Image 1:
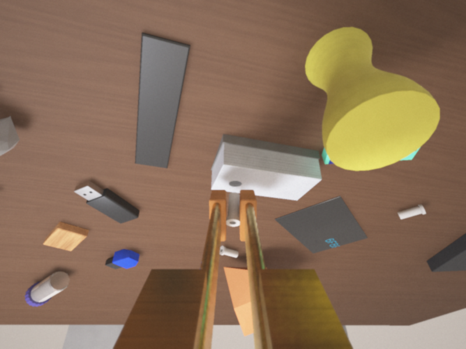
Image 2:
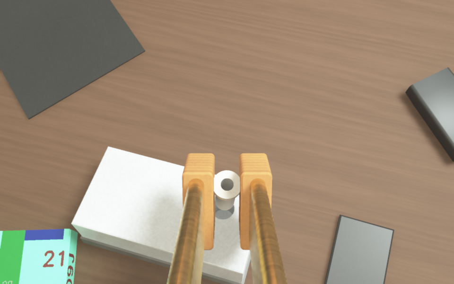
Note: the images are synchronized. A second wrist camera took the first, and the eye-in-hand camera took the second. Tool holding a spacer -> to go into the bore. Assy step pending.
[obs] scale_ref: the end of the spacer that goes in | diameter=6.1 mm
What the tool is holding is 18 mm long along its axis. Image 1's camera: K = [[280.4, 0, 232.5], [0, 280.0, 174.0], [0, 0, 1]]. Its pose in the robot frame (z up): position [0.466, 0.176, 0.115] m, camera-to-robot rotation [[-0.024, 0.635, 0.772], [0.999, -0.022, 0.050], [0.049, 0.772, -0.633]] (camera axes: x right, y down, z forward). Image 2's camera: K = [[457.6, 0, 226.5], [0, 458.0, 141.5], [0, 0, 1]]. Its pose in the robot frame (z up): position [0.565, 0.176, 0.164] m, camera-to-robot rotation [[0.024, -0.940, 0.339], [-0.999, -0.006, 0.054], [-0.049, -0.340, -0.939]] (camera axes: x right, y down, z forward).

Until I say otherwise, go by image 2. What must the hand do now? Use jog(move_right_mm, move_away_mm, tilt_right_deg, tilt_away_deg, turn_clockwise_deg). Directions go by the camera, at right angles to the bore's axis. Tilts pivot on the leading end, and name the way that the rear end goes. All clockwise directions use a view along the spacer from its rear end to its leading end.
jog(-0.6, 0.4, -2, 7, 0)

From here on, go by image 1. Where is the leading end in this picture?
(234, 195)

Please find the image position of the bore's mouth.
(235, 184)

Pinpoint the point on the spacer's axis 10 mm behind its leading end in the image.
(233, 210)

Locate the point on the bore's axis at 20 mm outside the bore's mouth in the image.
(235, 216)

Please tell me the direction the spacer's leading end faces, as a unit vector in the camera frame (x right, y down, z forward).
[0.04, -0.80, 0.60]

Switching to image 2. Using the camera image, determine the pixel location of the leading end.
(224, 200)

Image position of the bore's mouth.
(223, 208)

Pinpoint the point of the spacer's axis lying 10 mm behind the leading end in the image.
(226, 192)

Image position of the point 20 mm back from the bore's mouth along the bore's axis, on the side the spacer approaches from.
(222, 182)

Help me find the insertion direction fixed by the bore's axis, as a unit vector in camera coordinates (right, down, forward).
[0.00, 0.49, 0.87]

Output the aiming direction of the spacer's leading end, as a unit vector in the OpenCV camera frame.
[-0.04, 0.38, 0.92]

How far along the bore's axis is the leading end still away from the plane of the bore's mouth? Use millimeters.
7.3 mm

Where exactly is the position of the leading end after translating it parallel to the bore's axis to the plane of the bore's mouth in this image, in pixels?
(224, 209)

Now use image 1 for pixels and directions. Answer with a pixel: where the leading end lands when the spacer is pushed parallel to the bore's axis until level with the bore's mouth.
(234, 183)
